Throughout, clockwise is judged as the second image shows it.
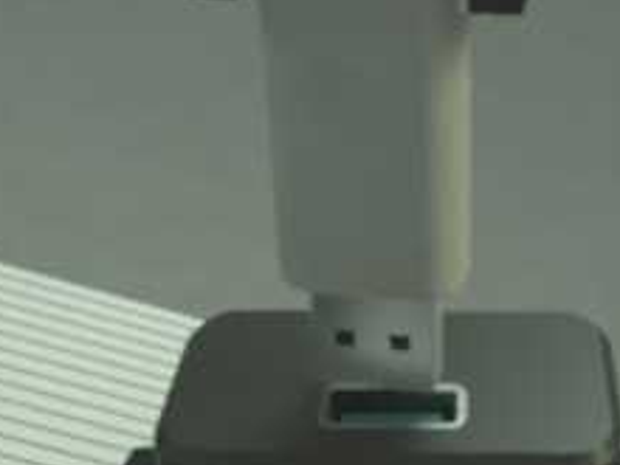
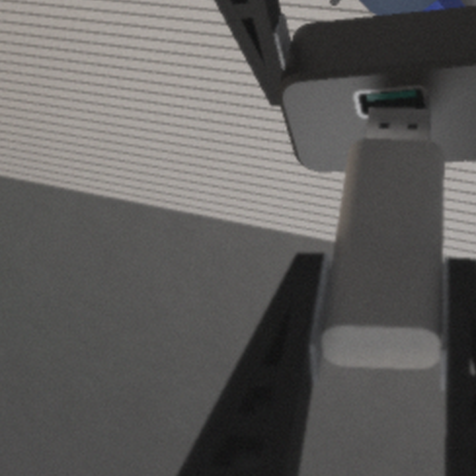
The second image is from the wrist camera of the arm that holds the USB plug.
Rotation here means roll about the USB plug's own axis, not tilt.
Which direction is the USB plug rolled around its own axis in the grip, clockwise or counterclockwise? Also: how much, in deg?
0°
